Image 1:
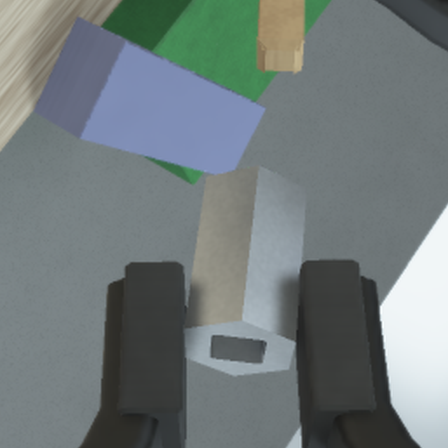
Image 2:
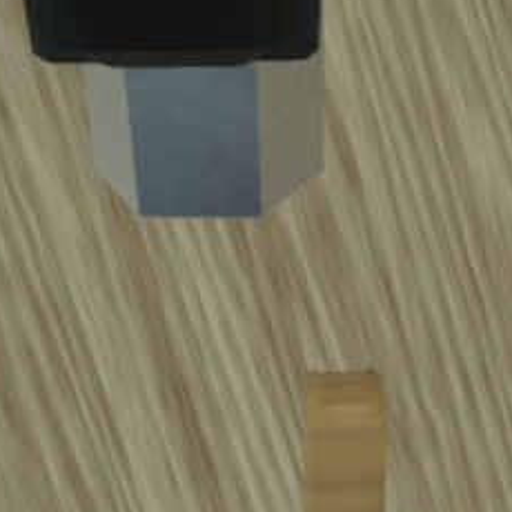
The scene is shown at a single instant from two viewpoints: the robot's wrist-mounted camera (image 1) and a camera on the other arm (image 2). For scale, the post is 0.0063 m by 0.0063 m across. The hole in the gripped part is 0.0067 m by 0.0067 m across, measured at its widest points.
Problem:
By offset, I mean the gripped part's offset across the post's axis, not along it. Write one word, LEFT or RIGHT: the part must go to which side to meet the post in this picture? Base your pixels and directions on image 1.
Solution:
RIGHT

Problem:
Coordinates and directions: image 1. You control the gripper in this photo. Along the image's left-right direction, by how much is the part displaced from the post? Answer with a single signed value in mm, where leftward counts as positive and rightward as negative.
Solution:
+3 mm

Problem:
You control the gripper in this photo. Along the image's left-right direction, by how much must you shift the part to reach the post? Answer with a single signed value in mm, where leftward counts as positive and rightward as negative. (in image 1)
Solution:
-3 mm

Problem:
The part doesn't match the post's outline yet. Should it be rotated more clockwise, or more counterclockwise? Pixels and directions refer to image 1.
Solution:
It should be rotated more counterclockwise.

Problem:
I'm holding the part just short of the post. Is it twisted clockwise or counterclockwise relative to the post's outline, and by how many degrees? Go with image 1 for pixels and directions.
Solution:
Clockwise, 4 degrees.

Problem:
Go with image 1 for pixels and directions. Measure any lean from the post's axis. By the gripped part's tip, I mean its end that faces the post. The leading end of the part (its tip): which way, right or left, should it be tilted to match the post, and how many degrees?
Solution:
Left, 3°

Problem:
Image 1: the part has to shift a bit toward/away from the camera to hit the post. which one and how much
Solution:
toward, 9 mm

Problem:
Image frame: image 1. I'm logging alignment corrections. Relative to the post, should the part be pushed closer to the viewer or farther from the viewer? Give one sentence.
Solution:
It should be pushed closer to the viewer.
